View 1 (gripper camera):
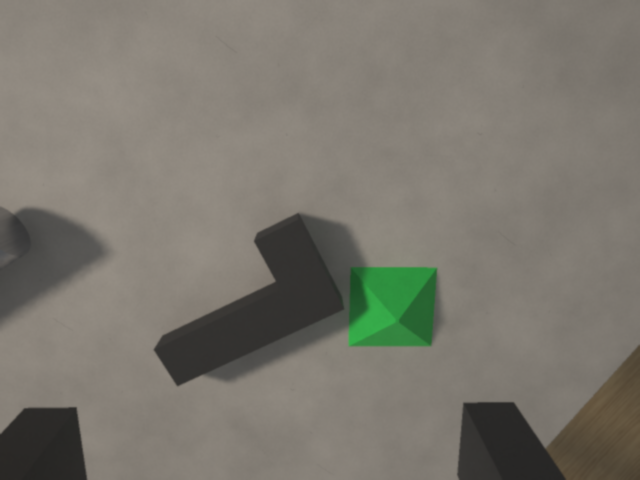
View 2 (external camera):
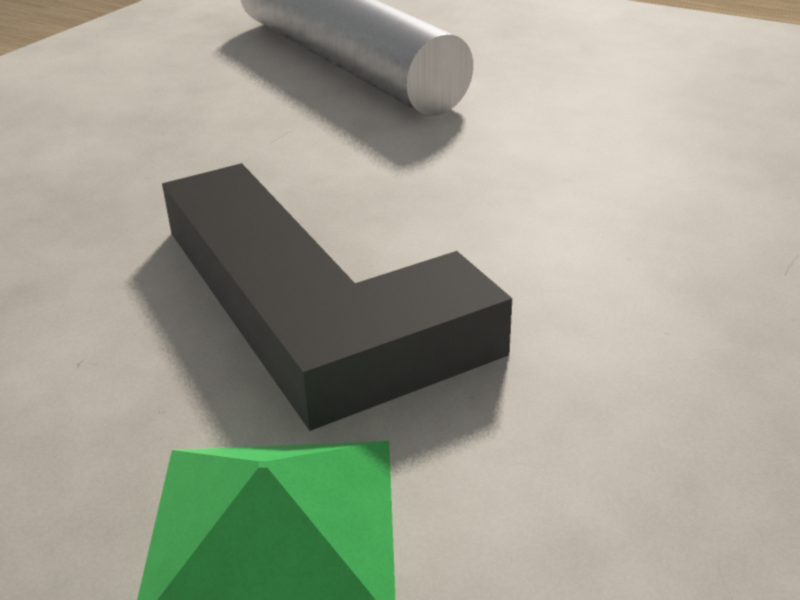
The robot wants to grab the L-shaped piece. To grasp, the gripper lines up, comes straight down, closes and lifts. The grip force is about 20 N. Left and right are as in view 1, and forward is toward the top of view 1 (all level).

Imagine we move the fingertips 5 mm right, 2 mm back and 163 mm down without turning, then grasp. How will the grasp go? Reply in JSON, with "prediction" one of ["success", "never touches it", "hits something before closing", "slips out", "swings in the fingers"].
{"prediction": "success"}

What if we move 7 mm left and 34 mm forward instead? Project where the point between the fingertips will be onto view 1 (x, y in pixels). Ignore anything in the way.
(240, 314)

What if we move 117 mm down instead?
(290, 281)

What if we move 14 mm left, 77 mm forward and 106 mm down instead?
(251, 114)

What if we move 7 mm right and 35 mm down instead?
(301, 369)
